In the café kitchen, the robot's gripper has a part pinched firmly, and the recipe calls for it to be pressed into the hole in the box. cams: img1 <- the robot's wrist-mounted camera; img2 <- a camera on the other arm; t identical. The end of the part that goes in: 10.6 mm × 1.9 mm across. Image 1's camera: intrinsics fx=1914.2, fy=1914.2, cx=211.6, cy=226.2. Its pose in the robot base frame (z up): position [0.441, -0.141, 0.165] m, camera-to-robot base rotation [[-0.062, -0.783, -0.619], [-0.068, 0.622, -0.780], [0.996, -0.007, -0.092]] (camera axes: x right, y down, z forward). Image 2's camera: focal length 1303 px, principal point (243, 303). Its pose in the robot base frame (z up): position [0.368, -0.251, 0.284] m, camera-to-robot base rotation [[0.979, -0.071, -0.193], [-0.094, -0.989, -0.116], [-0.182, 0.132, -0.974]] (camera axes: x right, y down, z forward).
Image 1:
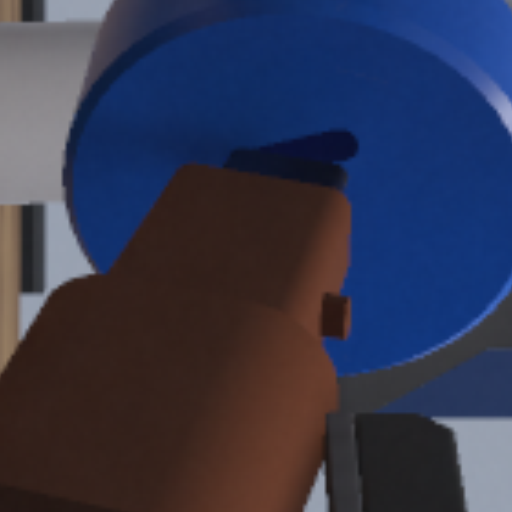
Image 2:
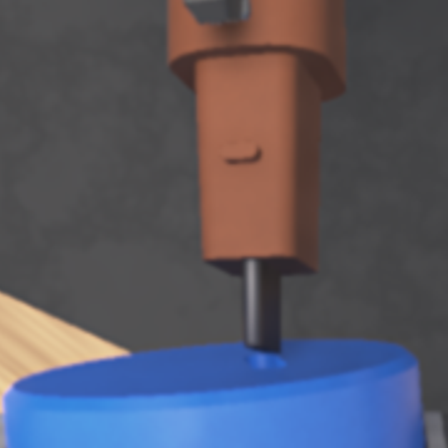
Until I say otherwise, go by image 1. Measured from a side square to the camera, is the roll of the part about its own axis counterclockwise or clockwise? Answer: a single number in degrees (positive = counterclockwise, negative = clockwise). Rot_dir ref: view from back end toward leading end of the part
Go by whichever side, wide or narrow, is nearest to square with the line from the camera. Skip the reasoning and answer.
20
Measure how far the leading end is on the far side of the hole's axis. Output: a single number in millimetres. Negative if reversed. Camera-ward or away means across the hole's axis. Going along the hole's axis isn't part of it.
0.0
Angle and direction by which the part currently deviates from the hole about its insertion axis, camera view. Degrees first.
20° clockwise
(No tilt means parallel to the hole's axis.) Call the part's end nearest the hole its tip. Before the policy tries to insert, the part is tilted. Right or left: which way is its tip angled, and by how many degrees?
Right, 11 degrees
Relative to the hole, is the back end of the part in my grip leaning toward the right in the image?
No
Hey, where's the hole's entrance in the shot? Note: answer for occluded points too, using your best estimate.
(290, 156)
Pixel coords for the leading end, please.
(289, 164)
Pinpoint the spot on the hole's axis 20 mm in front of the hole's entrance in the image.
(270, 310)
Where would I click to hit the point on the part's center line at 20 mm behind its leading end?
(218, 307)
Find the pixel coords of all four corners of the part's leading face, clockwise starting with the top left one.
(234, 146), (346, 165), (345, 183), (234, 163)
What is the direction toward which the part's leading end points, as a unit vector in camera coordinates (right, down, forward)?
[0.30, -0.57, 0.76]
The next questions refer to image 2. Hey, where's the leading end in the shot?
(263, 350)
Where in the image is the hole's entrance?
(264, 361)
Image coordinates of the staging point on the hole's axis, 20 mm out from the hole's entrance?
(247, 163)
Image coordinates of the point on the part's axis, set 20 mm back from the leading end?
(261, 156)
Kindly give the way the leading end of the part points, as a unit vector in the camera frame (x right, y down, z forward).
[0.01, 0.99, -0.11]
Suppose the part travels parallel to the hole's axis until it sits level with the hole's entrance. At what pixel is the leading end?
(264, 361)
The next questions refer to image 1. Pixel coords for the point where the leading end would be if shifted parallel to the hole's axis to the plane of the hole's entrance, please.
(290, 157)
